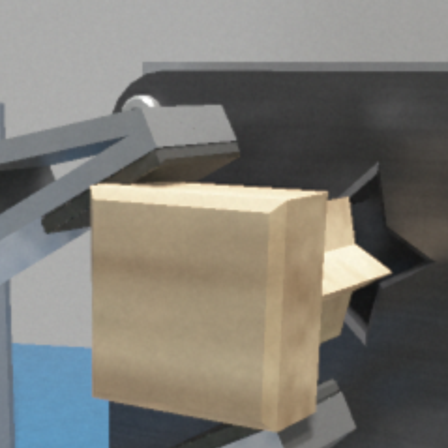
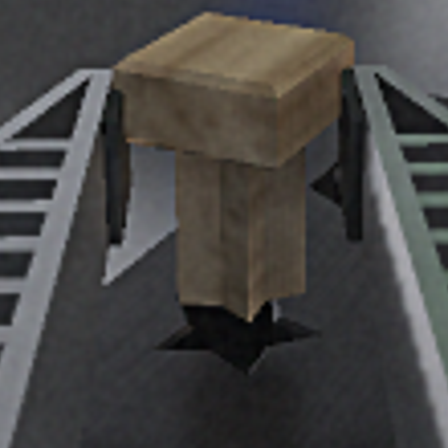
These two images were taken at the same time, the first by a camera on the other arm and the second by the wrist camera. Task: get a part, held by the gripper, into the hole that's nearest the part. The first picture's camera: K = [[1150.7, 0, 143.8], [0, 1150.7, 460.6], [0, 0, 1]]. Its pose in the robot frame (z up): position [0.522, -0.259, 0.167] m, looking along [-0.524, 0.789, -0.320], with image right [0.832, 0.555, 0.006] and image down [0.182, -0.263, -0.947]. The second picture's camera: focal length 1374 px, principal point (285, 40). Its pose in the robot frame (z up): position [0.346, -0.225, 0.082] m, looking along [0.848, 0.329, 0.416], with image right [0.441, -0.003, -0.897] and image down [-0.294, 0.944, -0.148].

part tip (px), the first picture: (323, 265)
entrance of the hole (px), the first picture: (344, 253)
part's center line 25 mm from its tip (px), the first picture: (203, 300)
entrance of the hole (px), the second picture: (235, 327)
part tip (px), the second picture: (239, 288)
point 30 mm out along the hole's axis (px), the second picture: (233, 87)
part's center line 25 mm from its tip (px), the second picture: (237, 85)
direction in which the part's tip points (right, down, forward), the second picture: [0.00, 0.94, 0.33]
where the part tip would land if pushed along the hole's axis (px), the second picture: (239, 328)
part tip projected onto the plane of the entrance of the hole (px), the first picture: (344, 258)
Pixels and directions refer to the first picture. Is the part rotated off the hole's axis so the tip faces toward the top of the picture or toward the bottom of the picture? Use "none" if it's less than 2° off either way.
none
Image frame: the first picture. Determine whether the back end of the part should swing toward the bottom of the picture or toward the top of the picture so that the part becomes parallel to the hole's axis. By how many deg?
0°
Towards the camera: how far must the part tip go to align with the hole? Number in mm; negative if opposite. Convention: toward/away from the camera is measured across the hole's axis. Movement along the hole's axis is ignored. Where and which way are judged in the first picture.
+0.2
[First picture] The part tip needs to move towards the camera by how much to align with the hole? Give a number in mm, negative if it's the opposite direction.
+0.2
